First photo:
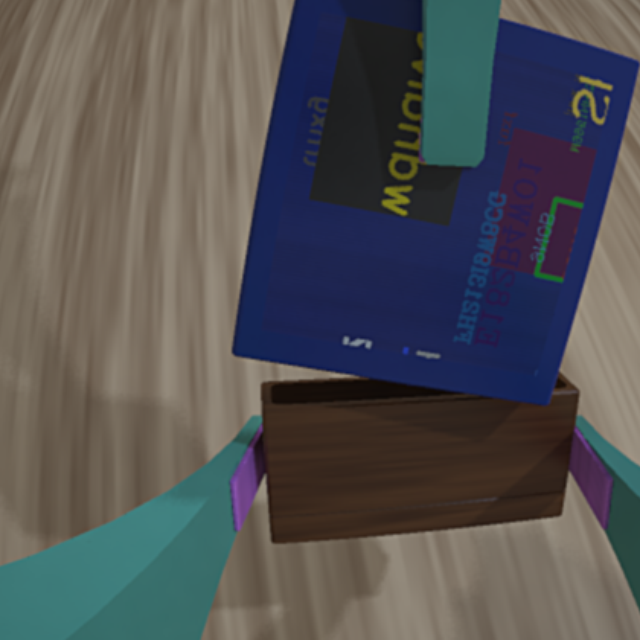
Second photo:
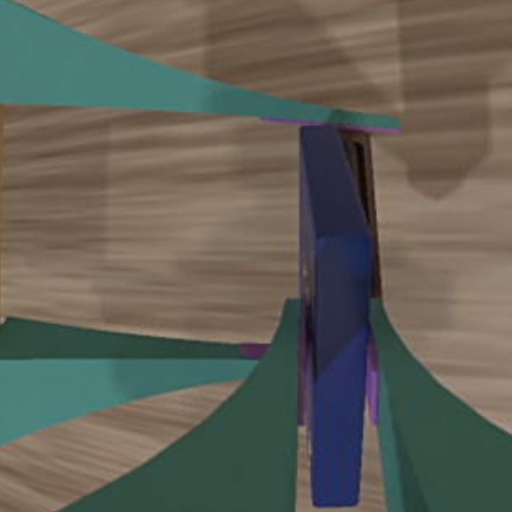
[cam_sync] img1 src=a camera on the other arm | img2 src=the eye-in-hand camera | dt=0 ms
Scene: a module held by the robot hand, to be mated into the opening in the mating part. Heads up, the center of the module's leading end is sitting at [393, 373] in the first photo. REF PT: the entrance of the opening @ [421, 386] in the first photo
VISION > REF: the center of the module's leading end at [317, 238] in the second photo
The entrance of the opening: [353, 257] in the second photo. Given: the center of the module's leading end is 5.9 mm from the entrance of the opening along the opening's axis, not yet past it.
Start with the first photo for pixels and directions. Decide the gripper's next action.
Tilt the module's back end 11 deg left, pivoting on its leading end. Roll it 5 deg counterclockwise, as seen from its back end. Move the module 4.8 mm right and 9.2 mm away from the camera. Then guide it straight in.
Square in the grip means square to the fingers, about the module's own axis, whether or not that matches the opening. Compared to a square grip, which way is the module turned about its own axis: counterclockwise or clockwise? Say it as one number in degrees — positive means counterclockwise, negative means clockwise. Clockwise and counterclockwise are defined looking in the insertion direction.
0
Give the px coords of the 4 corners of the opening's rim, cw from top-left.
[269, 384], [550, 369], [569, 387], [271, 405]
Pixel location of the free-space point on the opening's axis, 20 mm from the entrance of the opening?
[426, 275]
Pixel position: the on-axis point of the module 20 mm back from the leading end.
[421, 253]
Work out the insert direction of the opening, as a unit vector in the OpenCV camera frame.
[-0.02, 0.93, 0.36]
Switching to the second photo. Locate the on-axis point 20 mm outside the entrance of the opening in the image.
[362, 281]
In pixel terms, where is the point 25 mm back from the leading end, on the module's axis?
[325, 291]
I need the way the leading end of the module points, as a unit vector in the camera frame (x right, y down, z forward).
[-0.02, -0.41, 0.91]
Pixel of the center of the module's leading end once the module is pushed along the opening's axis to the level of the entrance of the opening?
[316, 232]
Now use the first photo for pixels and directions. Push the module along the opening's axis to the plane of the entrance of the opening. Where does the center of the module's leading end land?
[393, 407]
